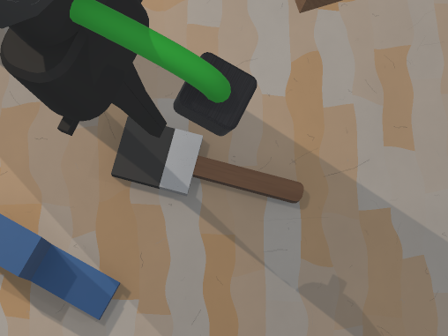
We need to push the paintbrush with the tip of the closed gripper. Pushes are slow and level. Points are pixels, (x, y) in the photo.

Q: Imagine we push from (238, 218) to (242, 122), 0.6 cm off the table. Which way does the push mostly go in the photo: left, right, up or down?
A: up

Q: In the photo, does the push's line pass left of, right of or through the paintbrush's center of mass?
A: Right of it

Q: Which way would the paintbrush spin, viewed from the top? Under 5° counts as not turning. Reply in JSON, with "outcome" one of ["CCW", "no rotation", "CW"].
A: {"outcome": "CCW"}
